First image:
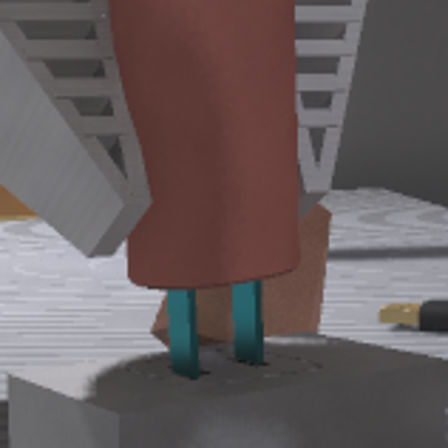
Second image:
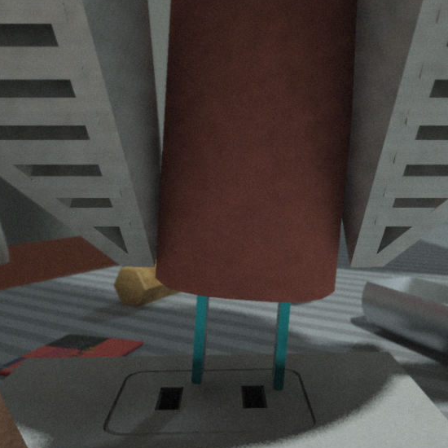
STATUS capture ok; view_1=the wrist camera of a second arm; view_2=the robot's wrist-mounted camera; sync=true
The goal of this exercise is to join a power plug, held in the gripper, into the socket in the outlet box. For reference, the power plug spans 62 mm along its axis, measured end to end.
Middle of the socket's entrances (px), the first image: [220, 366]
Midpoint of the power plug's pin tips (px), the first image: [217, 369]
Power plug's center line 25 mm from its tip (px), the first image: [210, 217]
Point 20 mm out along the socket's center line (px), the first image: [222, 248]
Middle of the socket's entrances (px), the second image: [211, 397]
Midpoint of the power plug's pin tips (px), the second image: [237, 380]
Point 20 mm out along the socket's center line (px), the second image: [210, 267]
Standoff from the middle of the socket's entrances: 0.1 cm
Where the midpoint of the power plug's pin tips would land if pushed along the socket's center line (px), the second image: [237, 384]
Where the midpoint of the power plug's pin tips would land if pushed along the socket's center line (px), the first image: [217, 373]
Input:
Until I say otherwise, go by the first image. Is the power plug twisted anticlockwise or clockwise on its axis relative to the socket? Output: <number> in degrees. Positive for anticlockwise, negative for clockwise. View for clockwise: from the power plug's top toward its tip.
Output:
-2.7
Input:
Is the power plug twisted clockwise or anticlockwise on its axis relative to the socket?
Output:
Clockwise
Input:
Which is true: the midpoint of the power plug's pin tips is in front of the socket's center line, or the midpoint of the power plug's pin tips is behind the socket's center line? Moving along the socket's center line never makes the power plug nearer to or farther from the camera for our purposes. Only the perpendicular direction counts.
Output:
In front
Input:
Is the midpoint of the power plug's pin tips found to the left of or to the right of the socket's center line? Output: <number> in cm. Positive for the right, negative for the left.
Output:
0.0
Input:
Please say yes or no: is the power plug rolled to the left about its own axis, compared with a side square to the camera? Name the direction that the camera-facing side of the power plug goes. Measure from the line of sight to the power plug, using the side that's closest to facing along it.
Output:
No
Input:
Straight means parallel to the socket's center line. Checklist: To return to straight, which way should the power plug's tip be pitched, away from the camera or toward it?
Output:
The tip should be pitched 2.9° toward the camera.
